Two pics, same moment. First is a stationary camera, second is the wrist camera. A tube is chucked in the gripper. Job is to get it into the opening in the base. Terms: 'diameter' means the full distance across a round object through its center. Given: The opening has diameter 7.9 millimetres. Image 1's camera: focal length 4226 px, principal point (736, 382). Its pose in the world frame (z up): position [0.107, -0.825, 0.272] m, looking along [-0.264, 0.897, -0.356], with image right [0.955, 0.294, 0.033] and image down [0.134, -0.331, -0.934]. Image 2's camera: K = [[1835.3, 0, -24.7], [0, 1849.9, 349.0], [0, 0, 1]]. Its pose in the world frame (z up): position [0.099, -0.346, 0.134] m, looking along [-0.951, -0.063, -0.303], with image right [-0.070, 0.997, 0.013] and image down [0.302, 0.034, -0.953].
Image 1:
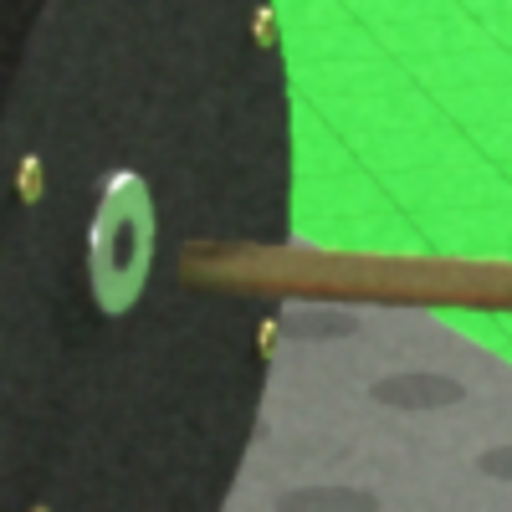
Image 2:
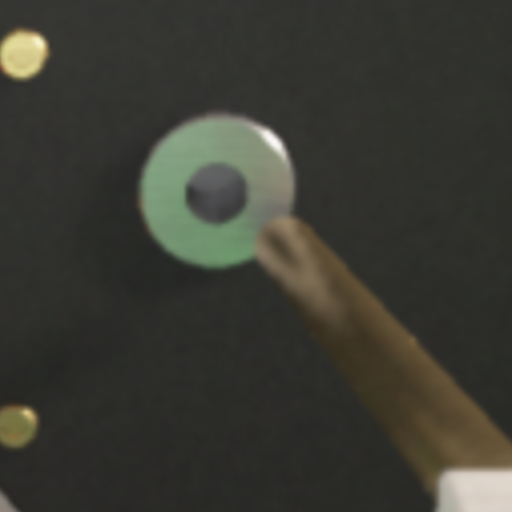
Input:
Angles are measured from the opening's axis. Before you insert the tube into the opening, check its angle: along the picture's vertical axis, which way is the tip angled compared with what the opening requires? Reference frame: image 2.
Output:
Down
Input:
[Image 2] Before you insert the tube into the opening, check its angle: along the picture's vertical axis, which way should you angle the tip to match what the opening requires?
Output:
Up
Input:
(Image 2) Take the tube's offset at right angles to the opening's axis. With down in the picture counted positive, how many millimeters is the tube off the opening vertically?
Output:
5 mm
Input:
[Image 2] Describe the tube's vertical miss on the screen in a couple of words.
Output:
Too far down
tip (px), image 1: (186, 266)
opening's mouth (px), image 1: (124, 245)
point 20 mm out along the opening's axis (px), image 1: (261, 264)
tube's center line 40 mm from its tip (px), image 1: (468, 284)
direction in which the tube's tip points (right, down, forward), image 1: [-0.98, -0.06, 0.21]
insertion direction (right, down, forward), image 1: [-0.96, -0.13, 0.26]
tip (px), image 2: (284, 246)
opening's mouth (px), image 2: (216, 193)
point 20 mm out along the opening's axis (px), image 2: (226, 233)
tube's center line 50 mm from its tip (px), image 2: (375, 355)
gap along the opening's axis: 6 mm
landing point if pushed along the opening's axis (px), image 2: (280, 235)
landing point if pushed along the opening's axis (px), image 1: (150, 261)
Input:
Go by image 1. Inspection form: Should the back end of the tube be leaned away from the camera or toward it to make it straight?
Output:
The back end should be leaned 3.3° toward the camera.
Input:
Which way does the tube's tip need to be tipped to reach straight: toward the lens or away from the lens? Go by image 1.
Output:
Away from the lens, by 3.3°.
